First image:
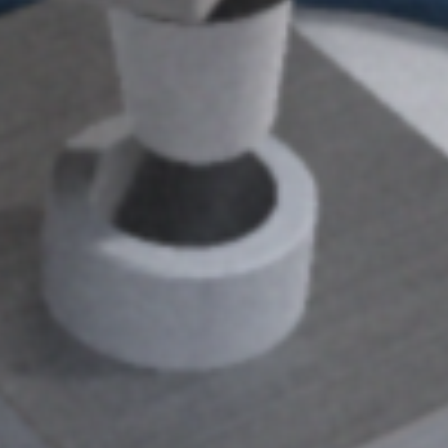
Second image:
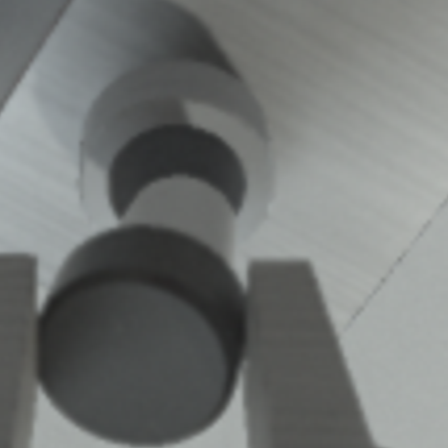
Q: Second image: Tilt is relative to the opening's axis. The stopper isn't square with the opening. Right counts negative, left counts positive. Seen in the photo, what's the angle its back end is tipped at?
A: 10°
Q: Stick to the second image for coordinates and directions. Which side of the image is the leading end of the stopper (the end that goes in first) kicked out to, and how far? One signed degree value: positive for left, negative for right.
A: -10°
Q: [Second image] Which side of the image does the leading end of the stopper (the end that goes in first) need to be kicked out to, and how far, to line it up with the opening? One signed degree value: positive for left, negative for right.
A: 10°
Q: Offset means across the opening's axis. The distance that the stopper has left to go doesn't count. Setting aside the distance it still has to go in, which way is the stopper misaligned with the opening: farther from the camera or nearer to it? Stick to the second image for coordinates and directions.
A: Farther
